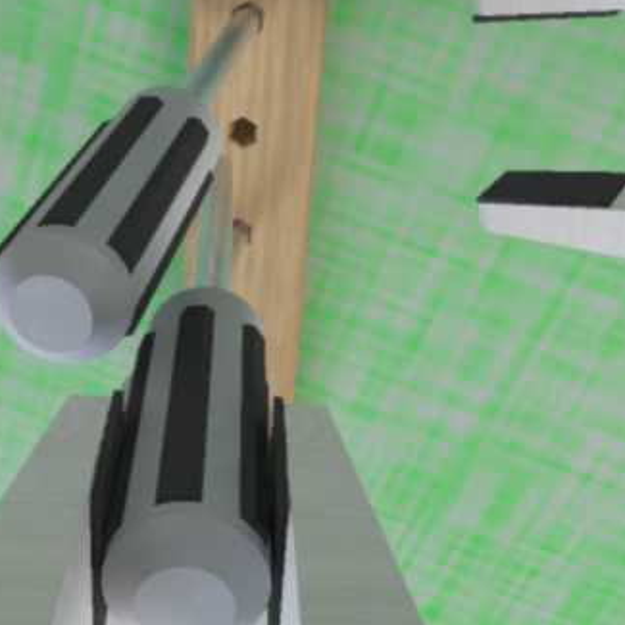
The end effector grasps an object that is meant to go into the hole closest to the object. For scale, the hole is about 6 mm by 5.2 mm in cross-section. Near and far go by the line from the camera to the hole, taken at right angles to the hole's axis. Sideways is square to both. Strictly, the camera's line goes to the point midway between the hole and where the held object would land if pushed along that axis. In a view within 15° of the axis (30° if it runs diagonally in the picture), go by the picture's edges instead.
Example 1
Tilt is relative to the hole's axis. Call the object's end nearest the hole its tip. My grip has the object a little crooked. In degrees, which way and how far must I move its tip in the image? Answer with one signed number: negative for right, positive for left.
-7°
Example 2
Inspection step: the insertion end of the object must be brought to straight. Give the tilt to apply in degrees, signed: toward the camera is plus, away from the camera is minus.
7°
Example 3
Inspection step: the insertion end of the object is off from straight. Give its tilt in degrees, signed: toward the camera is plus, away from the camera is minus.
-7°
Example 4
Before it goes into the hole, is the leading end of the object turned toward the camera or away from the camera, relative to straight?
away
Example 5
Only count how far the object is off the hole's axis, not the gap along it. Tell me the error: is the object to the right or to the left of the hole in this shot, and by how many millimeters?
To the left, 0.7 millimeters
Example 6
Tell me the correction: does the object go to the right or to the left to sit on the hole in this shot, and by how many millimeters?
To the right, 0.7 millimeters
